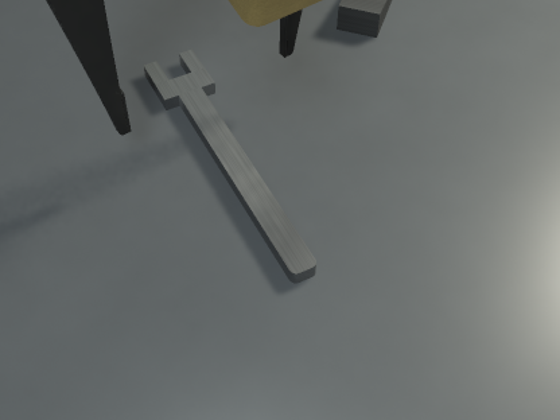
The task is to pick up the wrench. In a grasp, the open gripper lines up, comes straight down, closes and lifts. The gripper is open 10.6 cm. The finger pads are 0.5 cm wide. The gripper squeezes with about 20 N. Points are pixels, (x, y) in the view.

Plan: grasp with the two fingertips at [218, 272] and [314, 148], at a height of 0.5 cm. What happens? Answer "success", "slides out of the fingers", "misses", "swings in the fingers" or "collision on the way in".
swings in the fingers
